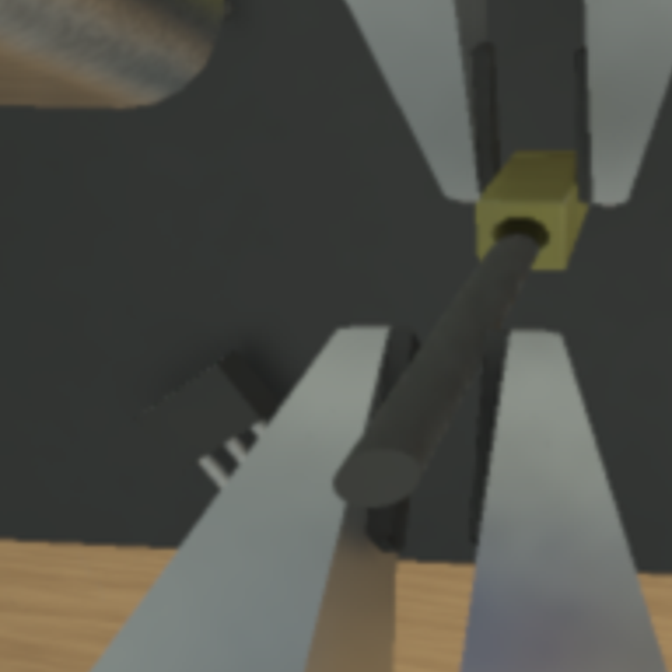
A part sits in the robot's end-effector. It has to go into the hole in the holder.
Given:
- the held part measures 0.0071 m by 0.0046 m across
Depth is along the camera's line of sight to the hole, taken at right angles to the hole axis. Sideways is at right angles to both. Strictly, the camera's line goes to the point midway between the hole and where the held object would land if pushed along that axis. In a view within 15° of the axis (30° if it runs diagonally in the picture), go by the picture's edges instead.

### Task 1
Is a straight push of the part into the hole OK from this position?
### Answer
Not yet. Twist the part 22.0° clockwise, as seen from its rear end. Then push it straight in.
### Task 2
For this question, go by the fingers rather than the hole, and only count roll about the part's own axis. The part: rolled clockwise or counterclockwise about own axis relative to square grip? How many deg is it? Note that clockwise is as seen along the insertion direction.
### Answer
Counterclockwise, 22.0°
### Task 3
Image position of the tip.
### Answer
[511, 254]
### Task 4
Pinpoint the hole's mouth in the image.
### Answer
[520, 236]
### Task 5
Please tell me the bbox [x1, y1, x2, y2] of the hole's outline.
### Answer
[492, 216, 549, 255]
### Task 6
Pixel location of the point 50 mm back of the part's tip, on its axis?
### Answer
[410, 423]
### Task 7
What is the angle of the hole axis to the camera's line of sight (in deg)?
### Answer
17.4°
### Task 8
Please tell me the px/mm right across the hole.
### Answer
7.8
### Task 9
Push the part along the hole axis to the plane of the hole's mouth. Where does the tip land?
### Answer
[521, 237]
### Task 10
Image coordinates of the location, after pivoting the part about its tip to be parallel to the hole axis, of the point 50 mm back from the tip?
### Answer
[420, 423]
